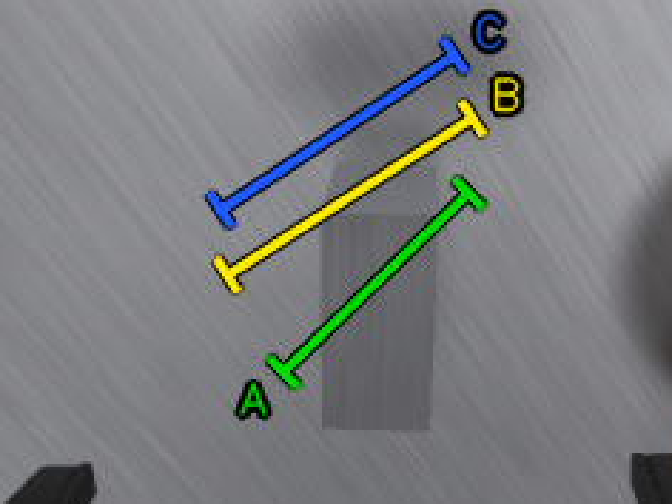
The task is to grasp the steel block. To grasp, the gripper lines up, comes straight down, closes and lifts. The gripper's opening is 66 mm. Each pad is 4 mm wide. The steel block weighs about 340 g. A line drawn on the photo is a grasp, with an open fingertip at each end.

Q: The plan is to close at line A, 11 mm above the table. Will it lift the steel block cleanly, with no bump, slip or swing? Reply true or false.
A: true
